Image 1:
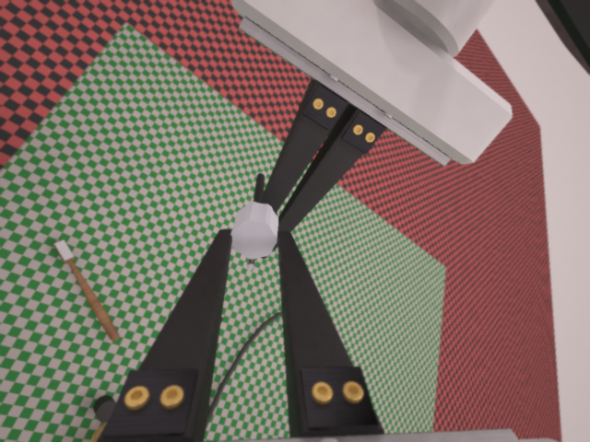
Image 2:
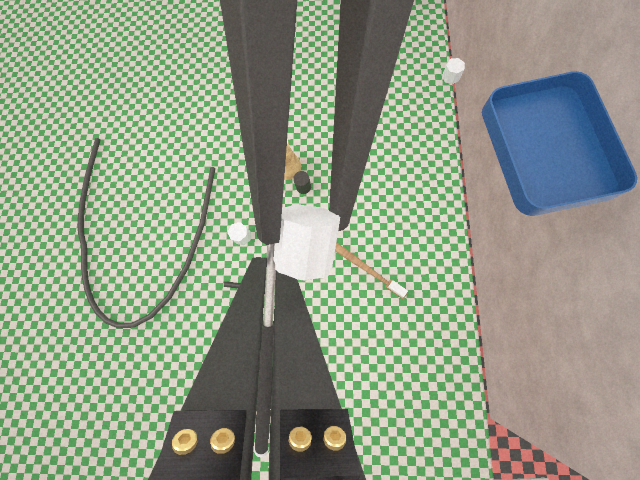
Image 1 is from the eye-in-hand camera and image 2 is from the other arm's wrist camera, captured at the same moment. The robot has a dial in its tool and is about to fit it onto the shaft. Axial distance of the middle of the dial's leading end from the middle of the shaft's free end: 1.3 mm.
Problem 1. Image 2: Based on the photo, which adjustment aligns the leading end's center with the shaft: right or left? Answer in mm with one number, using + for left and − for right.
14.1

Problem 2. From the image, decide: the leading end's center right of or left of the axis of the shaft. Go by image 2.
right

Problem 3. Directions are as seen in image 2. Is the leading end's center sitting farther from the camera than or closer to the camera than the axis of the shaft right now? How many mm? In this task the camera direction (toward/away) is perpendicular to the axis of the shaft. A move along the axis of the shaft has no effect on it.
closer, 32.1 mm

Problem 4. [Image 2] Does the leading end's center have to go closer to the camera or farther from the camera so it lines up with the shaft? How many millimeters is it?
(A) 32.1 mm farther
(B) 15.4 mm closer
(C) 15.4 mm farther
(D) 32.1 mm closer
A

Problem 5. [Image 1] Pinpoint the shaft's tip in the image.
x=250, y=267

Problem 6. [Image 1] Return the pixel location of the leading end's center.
x=257, y=220

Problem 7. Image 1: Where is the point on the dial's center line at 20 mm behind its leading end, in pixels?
x=254, y=238

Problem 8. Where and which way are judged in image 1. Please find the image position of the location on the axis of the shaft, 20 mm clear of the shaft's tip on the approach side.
x=248, y=288

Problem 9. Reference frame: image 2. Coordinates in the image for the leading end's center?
x=302, y=265

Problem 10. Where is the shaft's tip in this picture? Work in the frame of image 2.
x=273, y=233

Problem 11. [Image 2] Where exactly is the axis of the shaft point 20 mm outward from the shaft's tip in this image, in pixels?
x=275, y=194

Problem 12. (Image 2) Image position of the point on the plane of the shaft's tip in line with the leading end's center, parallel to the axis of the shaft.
x=302, y=268

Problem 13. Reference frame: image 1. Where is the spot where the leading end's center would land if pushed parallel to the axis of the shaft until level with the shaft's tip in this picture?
x=257, y=219
